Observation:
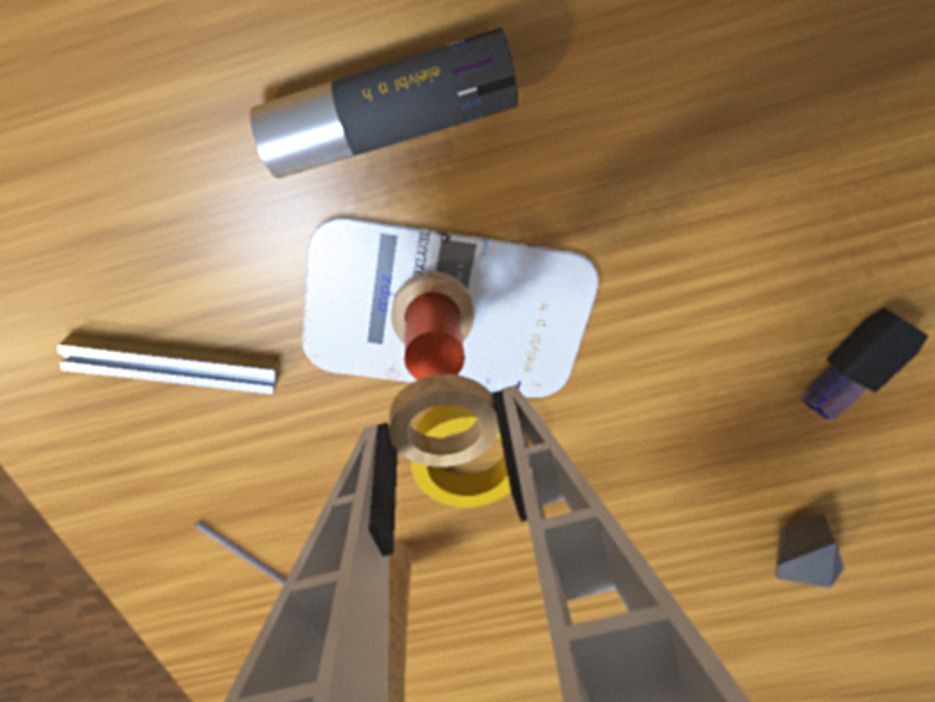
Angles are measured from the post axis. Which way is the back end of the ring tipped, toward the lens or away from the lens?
Away from the lens

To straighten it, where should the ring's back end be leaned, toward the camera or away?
It should be leaned toward the camera.

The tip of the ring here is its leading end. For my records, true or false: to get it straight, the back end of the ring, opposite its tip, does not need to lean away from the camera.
True

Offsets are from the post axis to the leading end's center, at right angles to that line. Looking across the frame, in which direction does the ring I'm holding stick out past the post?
To the right.

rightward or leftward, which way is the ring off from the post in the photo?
rightward

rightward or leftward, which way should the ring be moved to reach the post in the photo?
leftward
